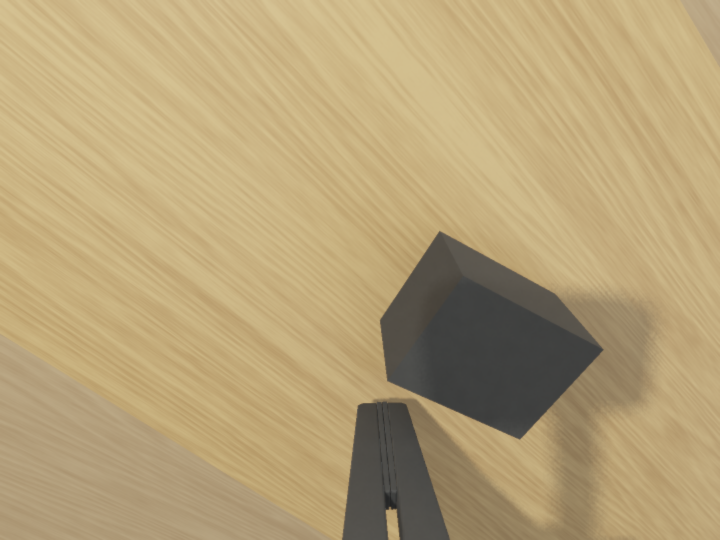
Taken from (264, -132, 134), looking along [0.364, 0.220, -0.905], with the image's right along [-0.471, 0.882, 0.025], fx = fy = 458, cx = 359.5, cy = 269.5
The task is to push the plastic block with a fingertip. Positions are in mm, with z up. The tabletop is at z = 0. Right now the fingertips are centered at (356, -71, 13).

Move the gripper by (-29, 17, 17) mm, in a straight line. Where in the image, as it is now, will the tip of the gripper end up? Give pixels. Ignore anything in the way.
(484, 404)

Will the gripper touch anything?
Yes

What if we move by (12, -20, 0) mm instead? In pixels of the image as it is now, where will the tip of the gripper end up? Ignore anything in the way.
(315, 413)

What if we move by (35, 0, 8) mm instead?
(334, 493)

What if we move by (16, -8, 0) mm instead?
(339, 431)

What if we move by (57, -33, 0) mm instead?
(227, 485)
